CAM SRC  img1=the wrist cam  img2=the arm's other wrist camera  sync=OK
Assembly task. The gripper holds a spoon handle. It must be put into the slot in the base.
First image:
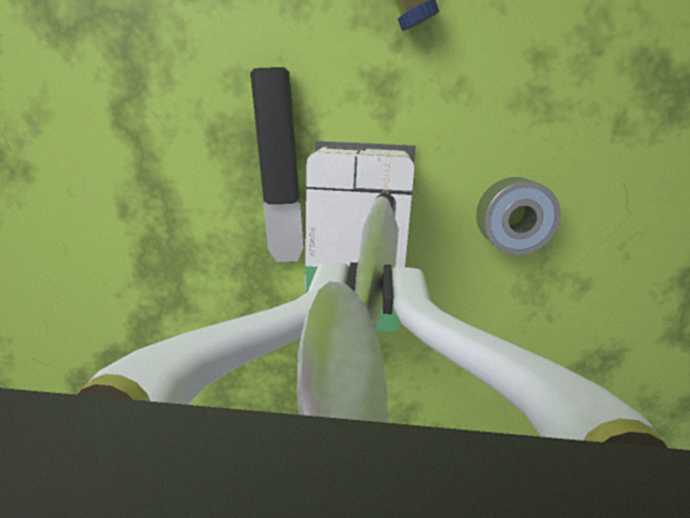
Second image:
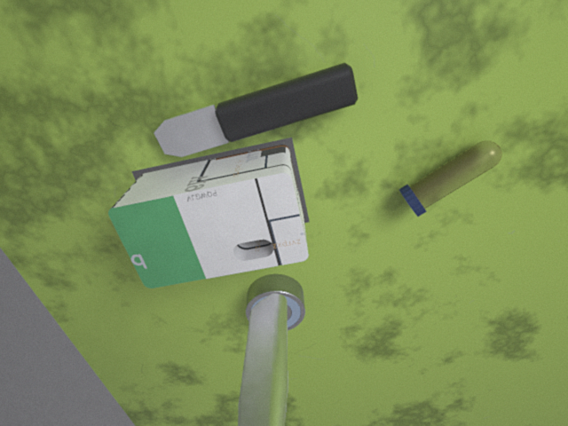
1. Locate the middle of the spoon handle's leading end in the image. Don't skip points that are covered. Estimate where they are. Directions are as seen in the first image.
(386, 215)
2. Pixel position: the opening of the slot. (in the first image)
(384, 214)
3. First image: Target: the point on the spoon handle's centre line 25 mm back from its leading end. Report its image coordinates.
(382, 232)
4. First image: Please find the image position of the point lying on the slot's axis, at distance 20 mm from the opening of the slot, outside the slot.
(384, 225)
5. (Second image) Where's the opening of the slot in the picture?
(253, 250)
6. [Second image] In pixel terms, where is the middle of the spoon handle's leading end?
(268, 300)
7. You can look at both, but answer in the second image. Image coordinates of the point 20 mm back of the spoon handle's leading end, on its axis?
(266, 337)
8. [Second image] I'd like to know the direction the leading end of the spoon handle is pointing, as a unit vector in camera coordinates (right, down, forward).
[0.00, -0.42, 0.91]
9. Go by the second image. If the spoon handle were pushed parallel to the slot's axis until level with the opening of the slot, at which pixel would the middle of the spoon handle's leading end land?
(271, 246)
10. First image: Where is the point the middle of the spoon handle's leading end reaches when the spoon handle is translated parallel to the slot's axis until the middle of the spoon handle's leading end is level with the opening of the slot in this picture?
(385, 195)
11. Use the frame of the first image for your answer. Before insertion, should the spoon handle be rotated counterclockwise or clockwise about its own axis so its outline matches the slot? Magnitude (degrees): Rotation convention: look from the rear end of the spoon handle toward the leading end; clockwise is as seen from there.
24° clockwise
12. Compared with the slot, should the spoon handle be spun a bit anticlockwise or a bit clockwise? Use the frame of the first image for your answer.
clockwise
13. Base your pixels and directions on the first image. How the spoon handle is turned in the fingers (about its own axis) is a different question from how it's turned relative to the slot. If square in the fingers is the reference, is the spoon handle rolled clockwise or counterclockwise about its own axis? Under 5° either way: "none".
counterclockwise
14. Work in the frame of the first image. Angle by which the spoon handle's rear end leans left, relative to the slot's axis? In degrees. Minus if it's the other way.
+3
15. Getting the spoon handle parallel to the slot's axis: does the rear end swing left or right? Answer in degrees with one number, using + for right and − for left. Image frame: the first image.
+3
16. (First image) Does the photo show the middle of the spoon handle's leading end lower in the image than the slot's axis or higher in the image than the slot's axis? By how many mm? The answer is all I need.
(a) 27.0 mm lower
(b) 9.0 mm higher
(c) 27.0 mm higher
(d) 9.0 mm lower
b
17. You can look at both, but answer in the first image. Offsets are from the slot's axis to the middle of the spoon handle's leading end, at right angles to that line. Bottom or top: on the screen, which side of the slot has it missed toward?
top
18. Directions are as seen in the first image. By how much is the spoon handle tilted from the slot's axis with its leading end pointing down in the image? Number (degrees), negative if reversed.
0
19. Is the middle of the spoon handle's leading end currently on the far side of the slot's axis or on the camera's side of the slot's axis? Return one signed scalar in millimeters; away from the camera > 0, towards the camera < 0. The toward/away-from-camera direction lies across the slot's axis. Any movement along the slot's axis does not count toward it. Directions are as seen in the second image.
-2.9
